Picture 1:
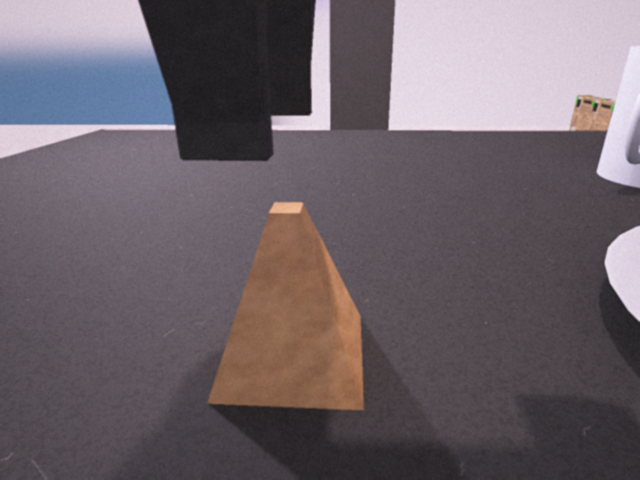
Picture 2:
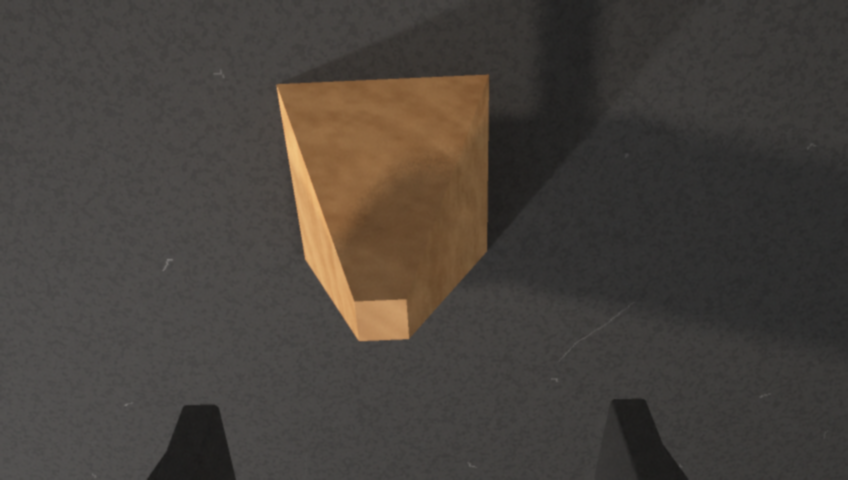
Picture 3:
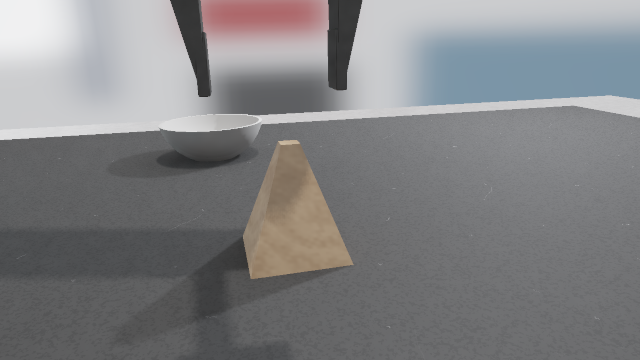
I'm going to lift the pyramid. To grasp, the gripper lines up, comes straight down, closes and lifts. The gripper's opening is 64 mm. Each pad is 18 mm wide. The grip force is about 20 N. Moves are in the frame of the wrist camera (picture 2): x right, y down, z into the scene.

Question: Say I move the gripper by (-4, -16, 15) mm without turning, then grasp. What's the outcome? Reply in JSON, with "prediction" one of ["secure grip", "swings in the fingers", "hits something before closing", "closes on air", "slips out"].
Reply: {"prediction": "closes on air"}

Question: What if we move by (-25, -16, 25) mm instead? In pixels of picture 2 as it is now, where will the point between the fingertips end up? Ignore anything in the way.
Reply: (298, 330)

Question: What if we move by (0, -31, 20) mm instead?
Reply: (417, 257)

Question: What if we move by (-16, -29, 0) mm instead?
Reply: (321, 271)

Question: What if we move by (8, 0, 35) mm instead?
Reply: (451, 395)

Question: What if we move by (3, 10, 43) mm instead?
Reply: (430, 432)

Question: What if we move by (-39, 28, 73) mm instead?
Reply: (279, 465)
